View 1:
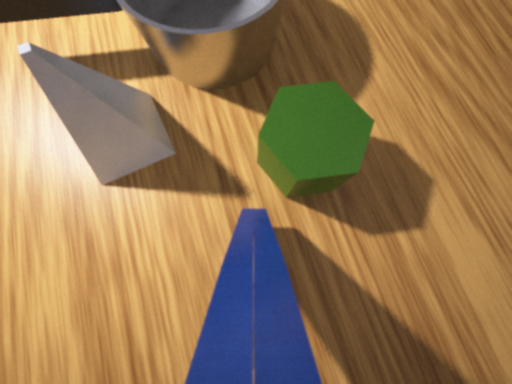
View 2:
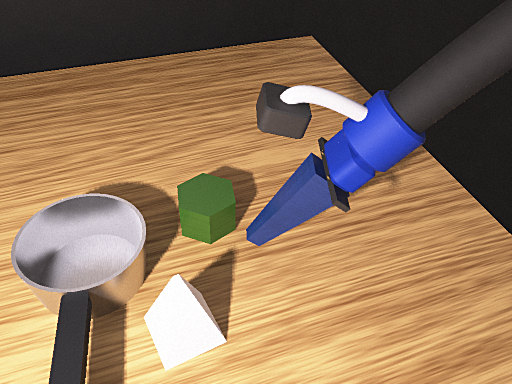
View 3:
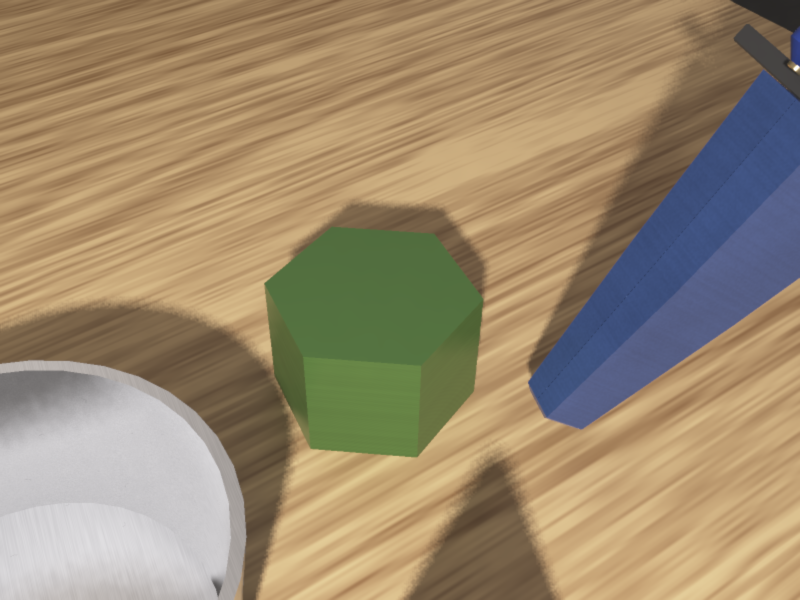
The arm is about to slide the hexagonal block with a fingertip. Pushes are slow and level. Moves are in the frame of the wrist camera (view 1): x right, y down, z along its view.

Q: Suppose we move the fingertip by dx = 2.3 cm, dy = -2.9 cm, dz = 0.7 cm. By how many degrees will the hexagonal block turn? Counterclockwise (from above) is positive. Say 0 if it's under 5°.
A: 0

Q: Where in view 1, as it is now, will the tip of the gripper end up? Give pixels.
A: (287, 175)

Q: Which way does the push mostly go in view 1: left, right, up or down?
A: up

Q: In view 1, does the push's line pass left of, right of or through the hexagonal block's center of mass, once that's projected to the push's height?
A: Through it

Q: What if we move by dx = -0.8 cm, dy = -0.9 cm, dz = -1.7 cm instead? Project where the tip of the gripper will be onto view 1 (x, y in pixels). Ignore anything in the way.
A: (239, 206)

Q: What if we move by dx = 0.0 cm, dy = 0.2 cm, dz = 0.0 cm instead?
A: (253, 221)

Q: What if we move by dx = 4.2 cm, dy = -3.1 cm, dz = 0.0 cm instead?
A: (318, 170)
